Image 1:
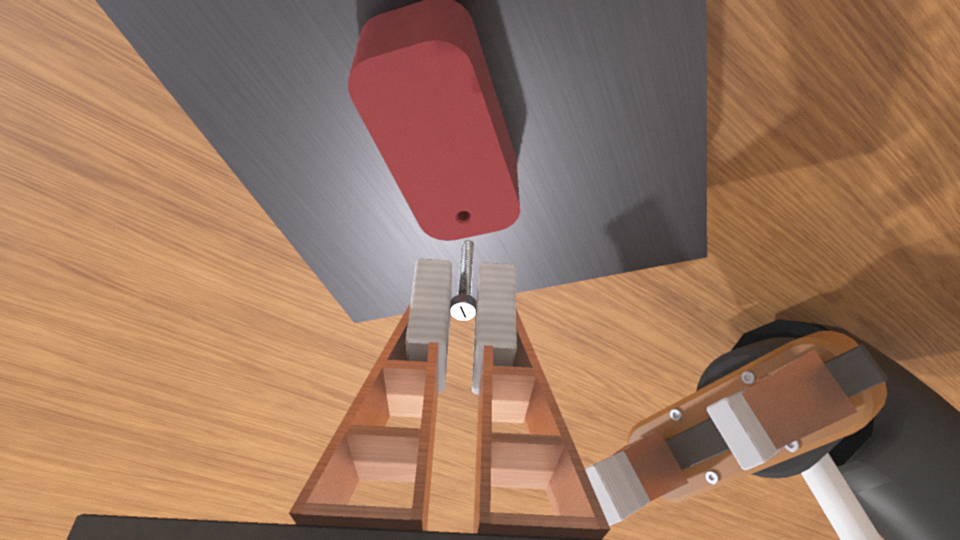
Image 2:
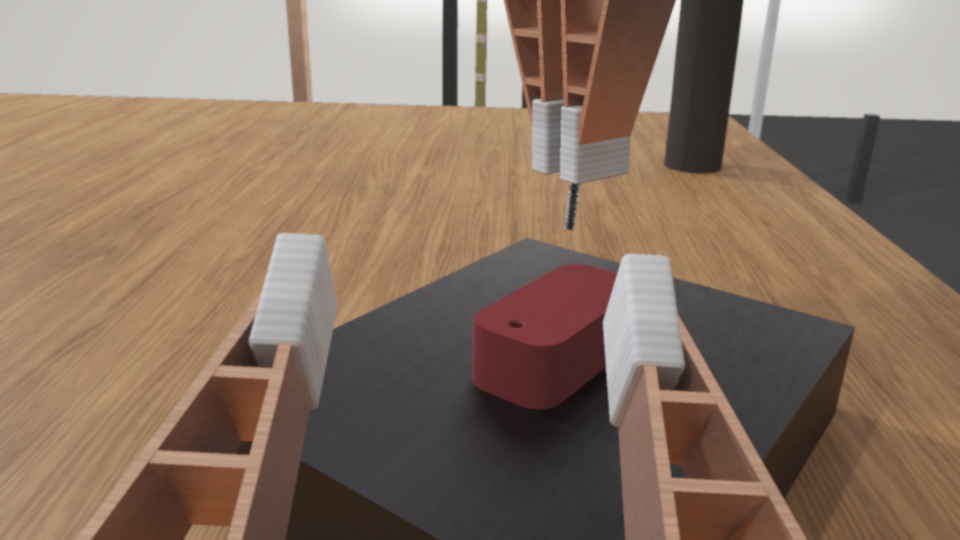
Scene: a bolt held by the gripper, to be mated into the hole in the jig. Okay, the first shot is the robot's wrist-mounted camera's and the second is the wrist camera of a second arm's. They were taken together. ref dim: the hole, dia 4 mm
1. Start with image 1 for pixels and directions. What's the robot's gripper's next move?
Swing the bolt's back end 2.4° right and 6.9° to the far side, pivoting on its tip. Shift the bolt 0.12 cm left and 1.68 cm to the far side. Then guide it straight in.

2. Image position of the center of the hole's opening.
[464, 217]

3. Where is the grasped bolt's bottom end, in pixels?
[468, 244]

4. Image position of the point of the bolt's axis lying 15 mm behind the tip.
[464, 288]

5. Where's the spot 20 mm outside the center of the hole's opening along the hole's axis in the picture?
[463, 269]

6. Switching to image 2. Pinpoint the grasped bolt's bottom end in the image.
[569, 229]

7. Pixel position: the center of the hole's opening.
[516, 323]

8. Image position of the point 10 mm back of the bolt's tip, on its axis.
[573, 195]

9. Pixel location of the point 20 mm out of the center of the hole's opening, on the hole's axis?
[519, 260]

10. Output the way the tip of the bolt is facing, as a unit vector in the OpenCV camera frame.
[-0.10, 0.95, 0.29]

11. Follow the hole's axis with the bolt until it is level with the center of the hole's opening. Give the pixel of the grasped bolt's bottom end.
[563, 311]

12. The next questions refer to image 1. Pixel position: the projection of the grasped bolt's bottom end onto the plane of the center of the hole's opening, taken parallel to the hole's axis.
[469, 171]
